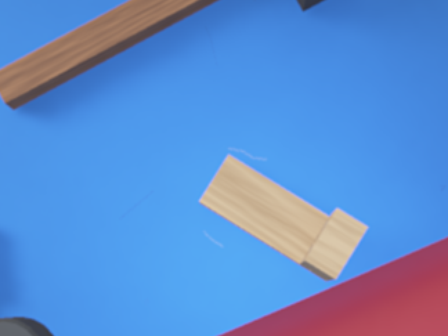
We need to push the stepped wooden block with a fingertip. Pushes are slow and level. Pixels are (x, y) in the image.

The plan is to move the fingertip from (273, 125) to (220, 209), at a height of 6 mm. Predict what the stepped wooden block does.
It slides, and turns counterclockwise by about 35° (seen from above).
